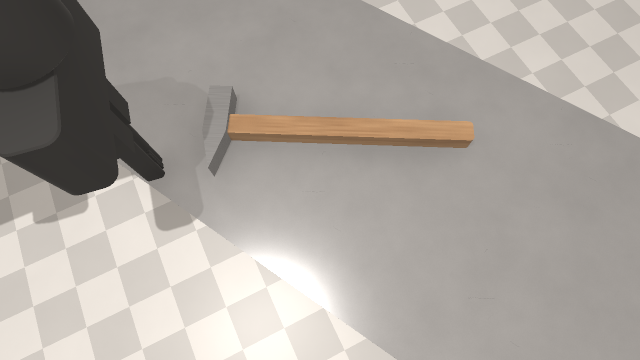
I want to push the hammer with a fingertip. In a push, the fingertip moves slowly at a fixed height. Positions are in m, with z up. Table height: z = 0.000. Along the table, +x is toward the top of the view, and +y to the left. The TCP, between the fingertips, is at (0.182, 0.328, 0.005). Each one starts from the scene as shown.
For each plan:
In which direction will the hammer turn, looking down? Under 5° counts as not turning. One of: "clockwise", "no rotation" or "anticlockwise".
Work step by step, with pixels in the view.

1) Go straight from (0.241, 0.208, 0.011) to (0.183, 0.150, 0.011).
Center of mass: (238, 124)
Path: (293, 105) to (360, 163)
Looking along the push, its line passes 0.047 m left of the center of mass.
Pushing on the left turns it clockwise.
Answer: clockwise

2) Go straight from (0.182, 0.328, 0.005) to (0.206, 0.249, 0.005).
Center of mass: (238, 124)
Path: (154, 168) to (246, 142)
Looking along the push, its line passes 0.018 m right of the center of mass.
Pushing on the right turns it counterclockwise.
Answer: anticlockwise

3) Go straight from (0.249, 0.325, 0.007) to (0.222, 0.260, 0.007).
Center of mass: (238, 124)
Path: (166, 101) to (235, 125)
Looking along the push, its line passes 0.002 m right of the center of mass.
That leaves almost no lever to turn it.
Answer: no rotation
